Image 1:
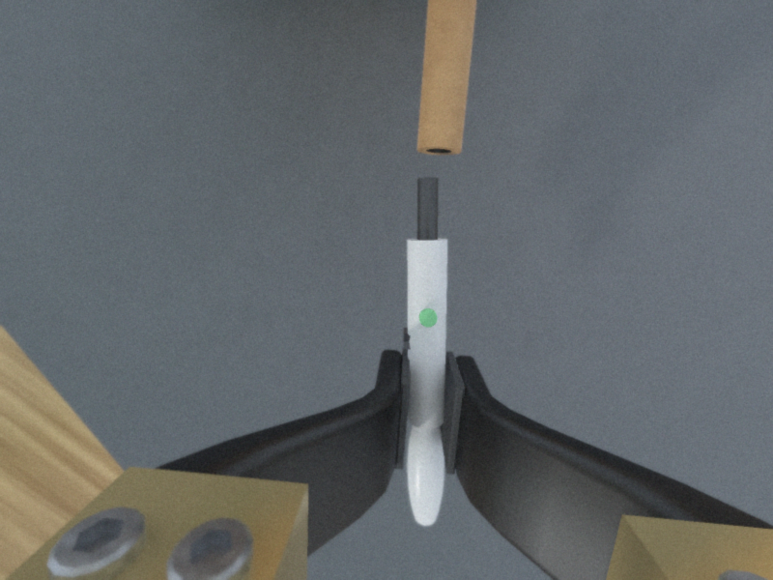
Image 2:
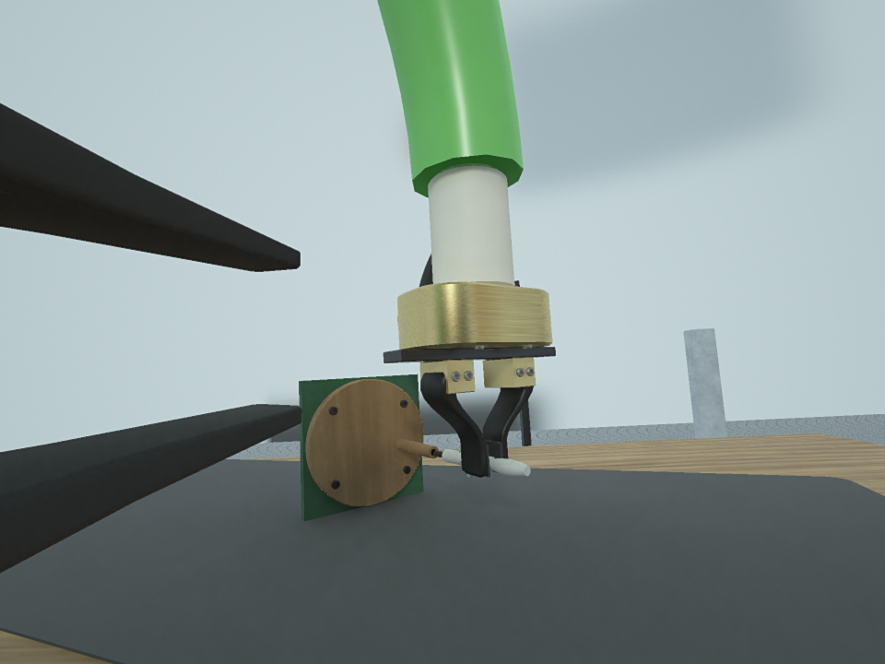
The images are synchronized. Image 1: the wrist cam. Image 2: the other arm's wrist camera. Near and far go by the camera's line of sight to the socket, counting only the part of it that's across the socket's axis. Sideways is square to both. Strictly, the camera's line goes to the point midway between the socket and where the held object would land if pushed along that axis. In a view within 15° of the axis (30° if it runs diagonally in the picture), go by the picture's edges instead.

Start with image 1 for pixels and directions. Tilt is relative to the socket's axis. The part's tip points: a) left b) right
a

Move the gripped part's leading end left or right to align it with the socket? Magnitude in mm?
1.6 mm right

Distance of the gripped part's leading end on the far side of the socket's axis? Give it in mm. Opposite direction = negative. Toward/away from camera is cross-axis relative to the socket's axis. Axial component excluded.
-0.5

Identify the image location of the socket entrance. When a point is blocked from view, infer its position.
x=438, y=151

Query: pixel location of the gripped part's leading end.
x=427, y=178

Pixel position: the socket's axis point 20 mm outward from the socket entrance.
x=429, y=258

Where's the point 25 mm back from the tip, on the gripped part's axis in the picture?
x=426, y=308

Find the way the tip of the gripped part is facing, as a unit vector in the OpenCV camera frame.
[-0.02, -0.98, -0.21]

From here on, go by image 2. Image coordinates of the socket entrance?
x=433, y=452

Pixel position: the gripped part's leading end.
x=435, y=453

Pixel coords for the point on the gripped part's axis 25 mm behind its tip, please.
x=461, y=458

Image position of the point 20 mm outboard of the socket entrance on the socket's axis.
x=451, y=456

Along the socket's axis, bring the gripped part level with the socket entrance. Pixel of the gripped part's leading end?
x=431, y=452

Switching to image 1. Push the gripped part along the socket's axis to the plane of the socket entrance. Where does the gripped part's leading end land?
x=430, y=150
